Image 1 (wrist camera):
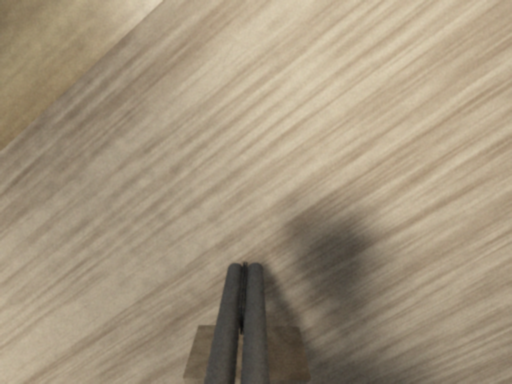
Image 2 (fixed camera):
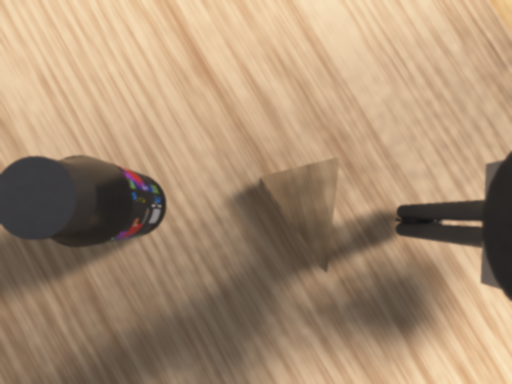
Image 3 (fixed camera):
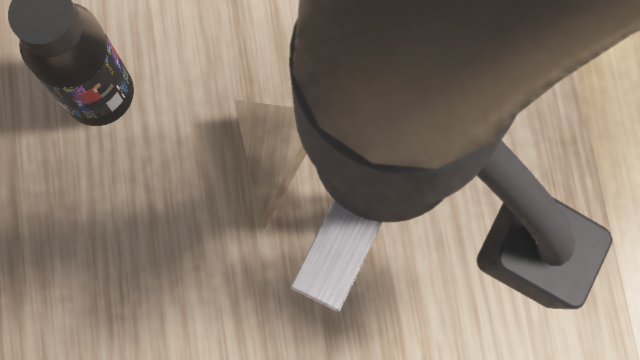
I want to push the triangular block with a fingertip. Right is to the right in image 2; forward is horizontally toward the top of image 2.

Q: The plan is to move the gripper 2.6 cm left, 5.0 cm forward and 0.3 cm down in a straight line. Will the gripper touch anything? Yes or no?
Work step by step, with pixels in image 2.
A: Path of the gripper's tip: [406, 220] to [358, 135]
Height above the table: 1.2 cm to 0.9 cm
Nothing is in the way.
Answer: No
